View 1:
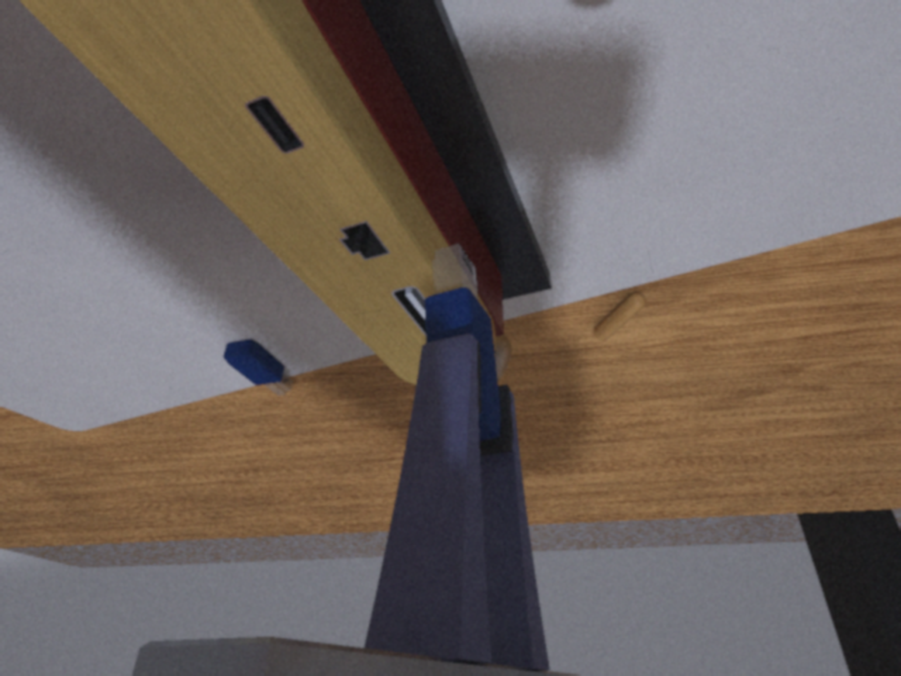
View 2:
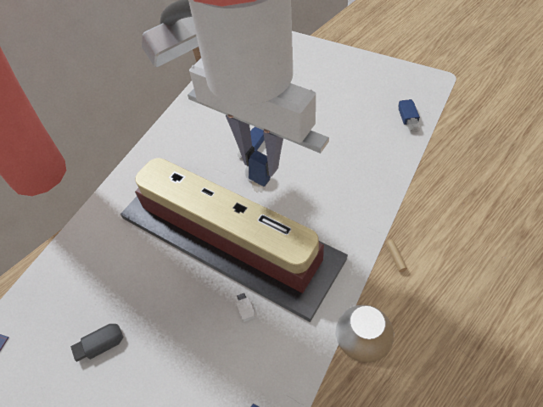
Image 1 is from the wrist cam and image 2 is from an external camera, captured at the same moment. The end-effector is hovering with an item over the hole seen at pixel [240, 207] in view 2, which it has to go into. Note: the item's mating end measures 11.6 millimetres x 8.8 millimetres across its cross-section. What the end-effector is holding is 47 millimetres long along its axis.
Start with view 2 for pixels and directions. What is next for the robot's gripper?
Tilt the item's back end 6° to the left and 3° further from the camera, pivoting on its tip. Shift the item 20.9 mm to the left and 13.3 mm nearer to the camera. Then push it straight in.
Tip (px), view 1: (455, 258)
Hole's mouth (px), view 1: (365, 241)
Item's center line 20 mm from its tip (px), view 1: (460, 325)
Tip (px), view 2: (258, 188)
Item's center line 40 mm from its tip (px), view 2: (260, 162)
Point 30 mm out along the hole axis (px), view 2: (236, 189)
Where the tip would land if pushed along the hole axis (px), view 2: (259, 193)
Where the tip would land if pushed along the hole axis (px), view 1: (455, 236)
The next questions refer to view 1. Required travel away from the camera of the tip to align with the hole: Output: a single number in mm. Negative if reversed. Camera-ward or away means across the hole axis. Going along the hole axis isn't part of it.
+5.7
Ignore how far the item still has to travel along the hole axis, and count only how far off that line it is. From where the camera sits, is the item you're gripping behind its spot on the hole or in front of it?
In front
